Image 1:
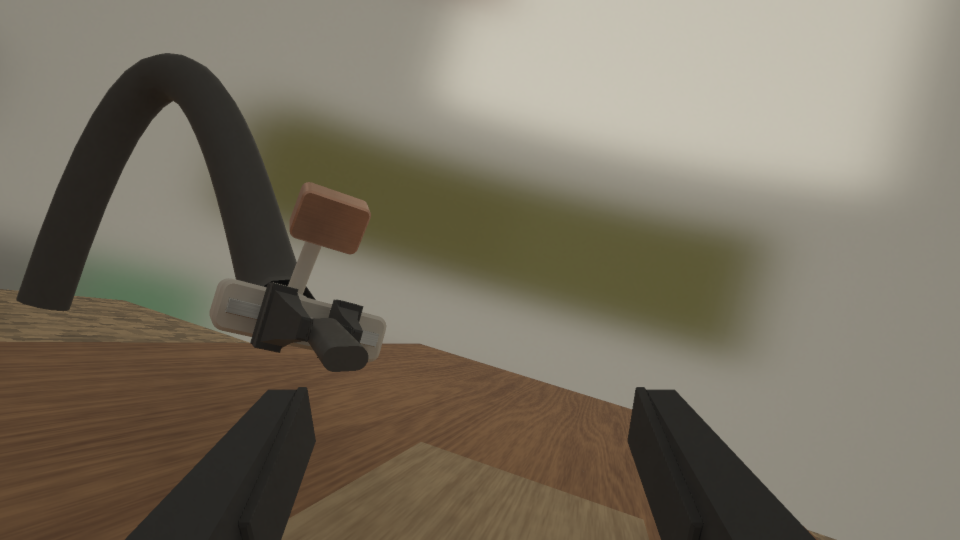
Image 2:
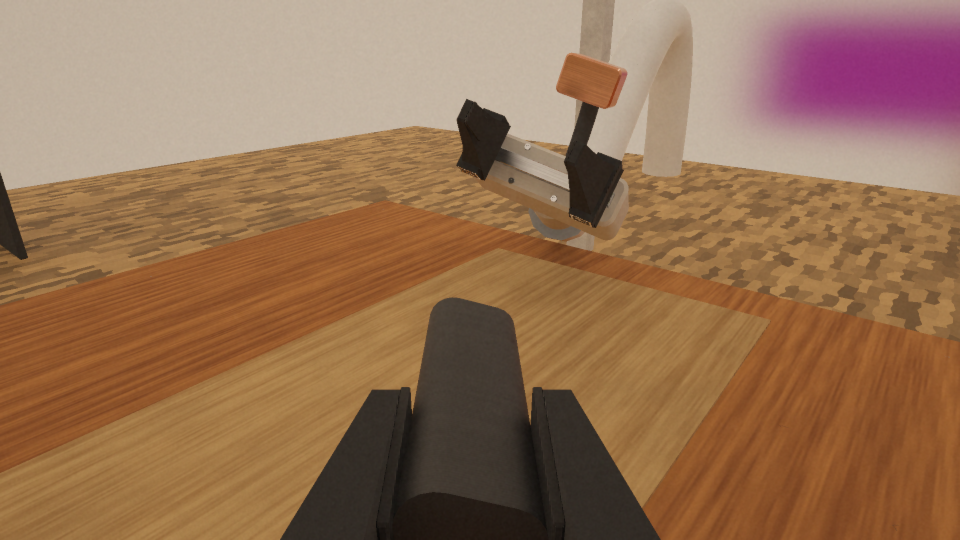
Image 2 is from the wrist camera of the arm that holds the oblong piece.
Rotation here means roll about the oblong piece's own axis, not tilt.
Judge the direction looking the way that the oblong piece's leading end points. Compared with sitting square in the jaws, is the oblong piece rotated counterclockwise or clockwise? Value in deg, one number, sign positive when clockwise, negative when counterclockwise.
15

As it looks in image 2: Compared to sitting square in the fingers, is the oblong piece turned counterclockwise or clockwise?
clockwise

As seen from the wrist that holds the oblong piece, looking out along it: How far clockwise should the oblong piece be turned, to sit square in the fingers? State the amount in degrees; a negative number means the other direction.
-15

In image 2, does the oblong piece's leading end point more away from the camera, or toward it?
away

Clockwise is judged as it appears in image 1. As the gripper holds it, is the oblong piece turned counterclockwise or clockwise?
counterclockwise
